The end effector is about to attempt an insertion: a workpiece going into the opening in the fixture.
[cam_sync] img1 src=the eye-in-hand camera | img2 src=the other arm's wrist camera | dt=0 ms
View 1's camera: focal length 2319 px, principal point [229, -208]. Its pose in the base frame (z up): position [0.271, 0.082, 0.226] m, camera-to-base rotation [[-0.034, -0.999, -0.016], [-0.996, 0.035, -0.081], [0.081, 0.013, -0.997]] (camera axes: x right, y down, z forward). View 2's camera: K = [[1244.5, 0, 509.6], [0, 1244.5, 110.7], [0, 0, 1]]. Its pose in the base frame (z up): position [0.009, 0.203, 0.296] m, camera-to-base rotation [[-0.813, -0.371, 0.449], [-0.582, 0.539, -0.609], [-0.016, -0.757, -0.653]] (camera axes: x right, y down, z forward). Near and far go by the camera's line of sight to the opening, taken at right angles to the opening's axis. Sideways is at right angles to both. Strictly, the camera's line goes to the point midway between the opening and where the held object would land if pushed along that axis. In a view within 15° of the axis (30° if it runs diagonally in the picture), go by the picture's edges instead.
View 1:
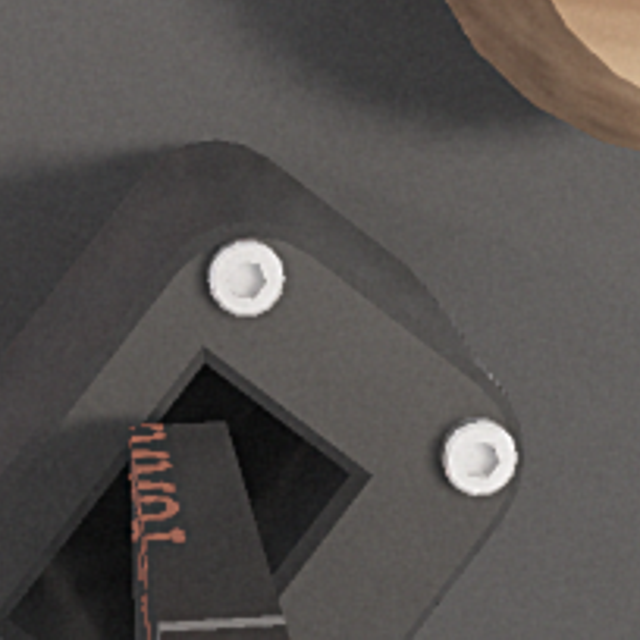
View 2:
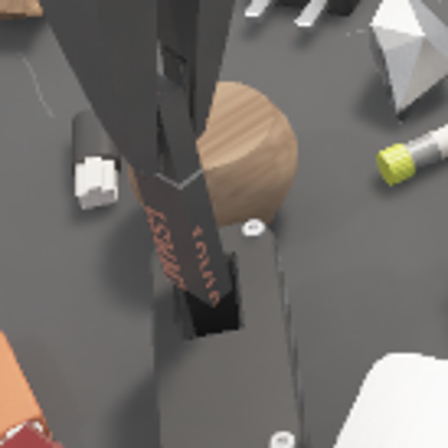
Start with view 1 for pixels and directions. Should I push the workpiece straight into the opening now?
No. Roll the workpiece 39.6° clockwise, as seen from its tail end. Then push it straight in.
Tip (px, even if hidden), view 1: [179, 535]
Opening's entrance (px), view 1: [180, 550]
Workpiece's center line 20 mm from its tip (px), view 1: [197, 627]
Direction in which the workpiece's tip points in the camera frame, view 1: [-0.08, 0.00, 1.00]
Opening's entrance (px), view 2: [207, 295]
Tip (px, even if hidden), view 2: [199, 284]
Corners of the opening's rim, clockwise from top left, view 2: [176, 266], [232, 255], [240, 326], [181, 338]
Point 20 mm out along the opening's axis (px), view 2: [193, 244]
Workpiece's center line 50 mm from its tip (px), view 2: [161, 146]
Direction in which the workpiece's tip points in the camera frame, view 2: [0.02, 0.76, 0.65]
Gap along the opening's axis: 3.0 mm
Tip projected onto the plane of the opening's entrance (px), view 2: [201, 292]
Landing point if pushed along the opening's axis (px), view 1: [177, 522]
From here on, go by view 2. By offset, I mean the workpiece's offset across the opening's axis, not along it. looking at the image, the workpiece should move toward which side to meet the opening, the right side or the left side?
the right side
